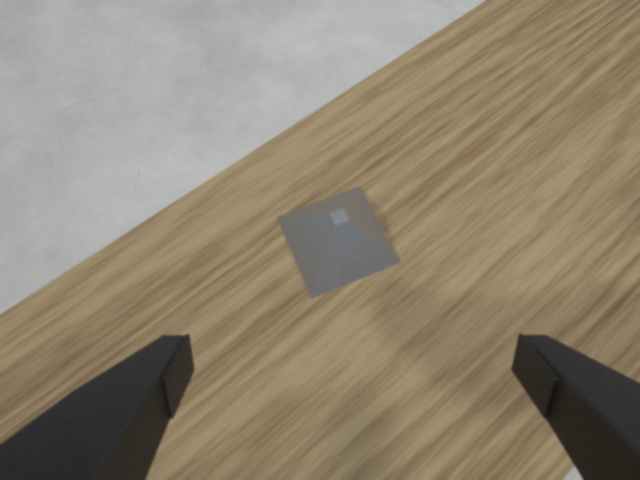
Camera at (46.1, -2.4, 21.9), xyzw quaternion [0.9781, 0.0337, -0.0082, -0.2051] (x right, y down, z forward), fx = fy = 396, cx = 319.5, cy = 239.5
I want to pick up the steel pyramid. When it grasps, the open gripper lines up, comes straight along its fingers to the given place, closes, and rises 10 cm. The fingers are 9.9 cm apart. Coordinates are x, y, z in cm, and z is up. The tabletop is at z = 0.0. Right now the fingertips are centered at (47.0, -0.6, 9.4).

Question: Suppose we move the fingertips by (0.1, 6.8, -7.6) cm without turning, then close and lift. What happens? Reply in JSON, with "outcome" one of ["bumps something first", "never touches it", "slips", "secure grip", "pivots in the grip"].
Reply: {"outcome": "slips"}

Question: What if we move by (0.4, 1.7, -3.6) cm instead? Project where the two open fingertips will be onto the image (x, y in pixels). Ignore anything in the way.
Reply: (235, 323) and (479, 322)

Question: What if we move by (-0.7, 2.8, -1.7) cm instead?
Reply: (201, 280) and (464, 279)

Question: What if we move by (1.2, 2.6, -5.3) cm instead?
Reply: (264, 311) and (481, 310)

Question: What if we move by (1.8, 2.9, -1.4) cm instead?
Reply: (268, 279) and (537, 279)

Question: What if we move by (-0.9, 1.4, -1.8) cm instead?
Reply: (190, 317) and (461, 316)

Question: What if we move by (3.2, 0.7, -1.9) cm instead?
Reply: (300, 346) and (578, 346)

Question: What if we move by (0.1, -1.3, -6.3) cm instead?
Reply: (231, 403) and (455, 403)

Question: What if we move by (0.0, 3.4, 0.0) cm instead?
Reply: (212, 250) and (501, 250)
